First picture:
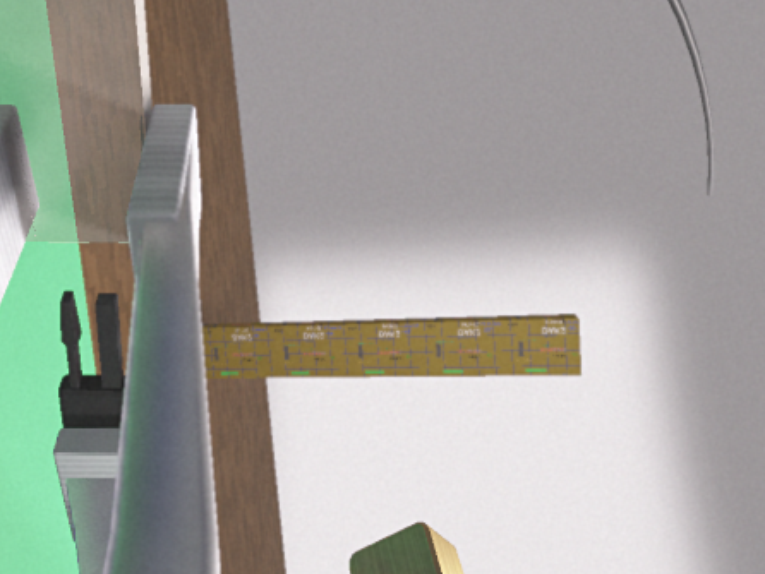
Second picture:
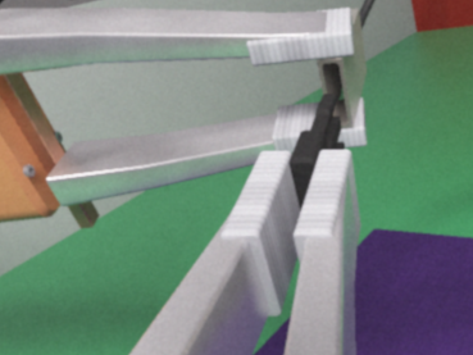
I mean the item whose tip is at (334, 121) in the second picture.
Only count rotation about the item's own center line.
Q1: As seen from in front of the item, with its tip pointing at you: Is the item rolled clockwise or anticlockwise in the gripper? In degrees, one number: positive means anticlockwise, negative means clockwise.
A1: 0
